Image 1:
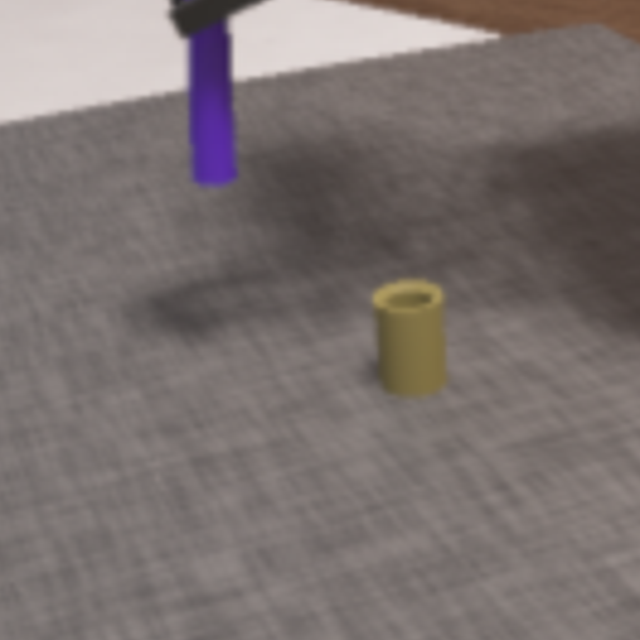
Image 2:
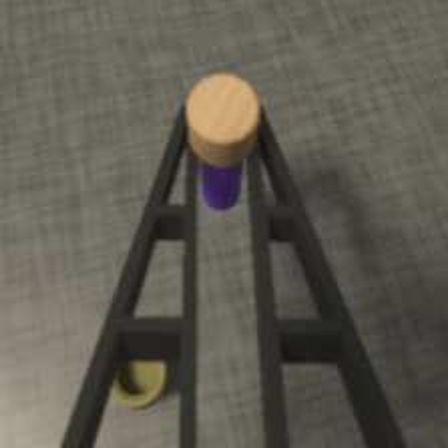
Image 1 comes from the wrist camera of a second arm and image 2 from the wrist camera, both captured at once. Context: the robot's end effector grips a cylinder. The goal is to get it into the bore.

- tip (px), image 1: [214, 177]
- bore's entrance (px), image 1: [407, 295]
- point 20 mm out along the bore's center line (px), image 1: [402, 208]
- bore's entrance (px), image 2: [134, 372]
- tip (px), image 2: [221, 190]
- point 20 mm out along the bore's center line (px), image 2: [128, 365]
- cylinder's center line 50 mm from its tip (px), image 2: [222, 125]
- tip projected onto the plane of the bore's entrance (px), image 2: [218, 215]
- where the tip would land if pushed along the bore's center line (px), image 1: [224, 275]

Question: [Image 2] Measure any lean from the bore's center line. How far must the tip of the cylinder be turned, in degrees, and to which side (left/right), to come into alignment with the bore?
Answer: 2 degrees, left

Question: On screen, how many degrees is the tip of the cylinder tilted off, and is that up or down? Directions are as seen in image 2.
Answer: 2°, up

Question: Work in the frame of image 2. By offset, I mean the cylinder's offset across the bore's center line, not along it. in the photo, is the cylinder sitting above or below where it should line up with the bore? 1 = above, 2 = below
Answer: 1

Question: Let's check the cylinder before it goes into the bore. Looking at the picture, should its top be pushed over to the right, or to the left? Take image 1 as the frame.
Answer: Left

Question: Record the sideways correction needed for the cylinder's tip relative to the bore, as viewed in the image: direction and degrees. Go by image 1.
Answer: Right, 2°

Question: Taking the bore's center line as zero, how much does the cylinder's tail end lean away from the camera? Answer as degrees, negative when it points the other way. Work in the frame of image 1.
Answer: -2

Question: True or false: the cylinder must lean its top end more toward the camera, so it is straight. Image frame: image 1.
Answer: False
